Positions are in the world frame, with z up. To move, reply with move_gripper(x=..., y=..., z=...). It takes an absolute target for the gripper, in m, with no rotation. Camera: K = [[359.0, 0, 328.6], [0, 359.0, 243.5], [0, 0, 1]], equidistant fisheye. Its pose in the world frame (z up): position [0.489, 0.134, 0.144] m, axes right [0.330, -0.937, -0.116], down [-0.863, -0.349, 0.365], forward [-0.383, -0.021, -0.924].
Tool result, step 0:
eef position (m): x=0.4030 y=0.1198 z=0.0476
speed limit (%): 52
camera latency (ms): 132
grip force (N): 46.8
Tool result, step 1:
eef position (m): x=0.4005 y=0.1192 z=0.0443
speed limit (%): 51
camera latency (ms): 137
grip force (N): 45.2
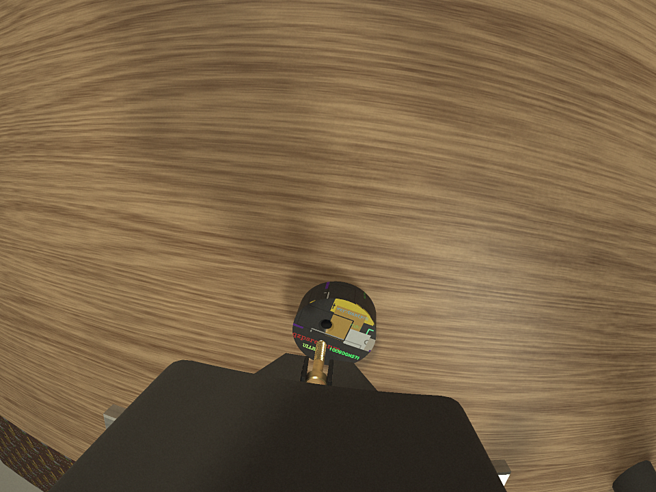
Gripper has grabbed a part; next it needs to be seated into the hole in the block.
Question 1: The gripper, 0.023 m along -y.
move_gripper(x=0.4005, y=0.0962, z=0.0443)
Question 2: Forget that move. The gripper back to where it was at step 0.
move_gripper(x=0.4030, y=0.1198, z=0.0476)
